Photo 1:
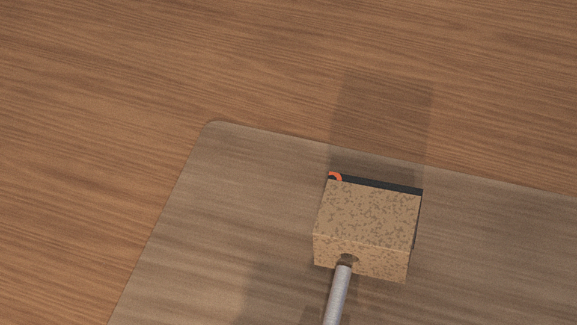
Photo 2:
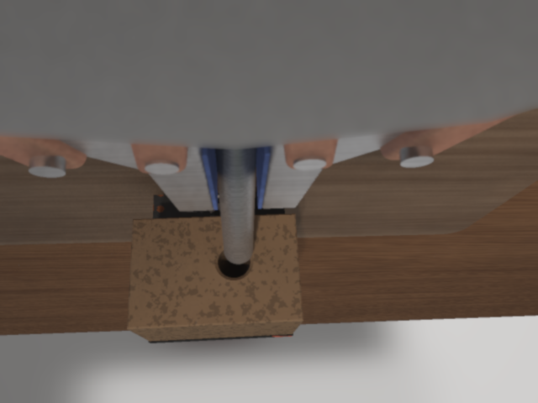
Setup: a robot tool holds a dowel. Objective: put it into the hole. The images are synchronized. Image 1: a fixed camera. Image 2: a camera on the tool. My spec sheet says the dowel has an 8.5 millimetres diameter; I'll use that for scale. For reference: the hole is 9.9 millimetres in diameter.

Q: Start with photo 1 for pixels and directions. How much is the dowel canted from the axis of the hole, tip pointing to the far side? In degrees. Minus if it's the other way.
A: -9
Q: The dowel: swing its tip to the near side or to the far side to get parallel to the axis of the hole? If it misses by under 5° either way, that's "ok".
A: Far side
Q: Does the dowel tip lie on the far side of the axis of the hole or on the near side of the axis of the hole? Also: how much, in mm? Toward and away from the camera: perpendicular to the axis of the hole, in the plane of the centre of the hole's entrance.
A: Far side, 2.0 mm
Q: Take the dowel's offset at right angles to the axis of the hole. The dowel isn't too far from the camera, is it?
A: Yes, it is.
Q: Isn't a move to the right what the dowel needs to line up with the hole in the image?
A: Yes
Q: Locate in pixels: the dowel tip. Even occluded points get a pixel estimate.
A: (344, 268)
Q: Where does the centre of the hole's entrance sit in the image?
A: (349, 259)
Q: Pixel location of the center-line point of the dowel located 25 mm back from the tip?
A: (333, 313)
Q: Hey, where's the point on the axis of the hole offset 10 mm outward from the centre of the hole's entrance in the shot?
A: (344, 275)
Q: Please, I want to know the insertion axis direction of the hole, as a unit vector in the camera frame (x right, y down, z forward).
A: [0.26, -0.78, 0.56]
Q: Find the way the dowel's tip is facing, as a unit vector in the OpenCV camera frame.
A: [0.26, -0.86, 0.44]
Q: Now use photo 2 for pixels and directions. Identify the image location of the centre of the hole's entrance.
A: (234, 261)
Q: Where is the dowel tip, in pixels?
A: (238, 250)
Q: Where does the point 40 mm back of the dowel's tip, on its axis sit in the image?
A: (236, 175)
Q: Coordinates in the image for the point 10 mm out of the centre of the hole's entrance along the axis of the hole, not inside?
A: (233, 252)
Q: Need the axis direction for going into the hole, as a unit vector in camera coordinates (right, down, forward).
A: [-0.05, 0.36, 0.93]
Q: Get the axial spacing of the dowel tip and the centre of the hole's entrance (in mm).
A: 5.1 mm
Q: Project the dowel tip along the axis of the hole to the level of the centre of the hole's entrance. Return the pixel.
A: (238, 255)
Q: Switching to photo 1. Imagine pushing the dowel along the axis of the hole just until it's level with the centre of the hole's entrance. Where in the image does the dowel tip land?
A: (346, 260)
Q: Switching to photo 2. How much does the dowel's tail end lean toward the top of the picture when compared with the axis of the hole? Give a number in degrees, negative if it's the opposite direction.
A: 9
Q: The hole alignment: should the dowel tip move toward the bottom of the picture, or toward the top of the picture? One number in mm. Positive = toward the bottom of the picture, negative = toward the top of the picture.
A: 1.9
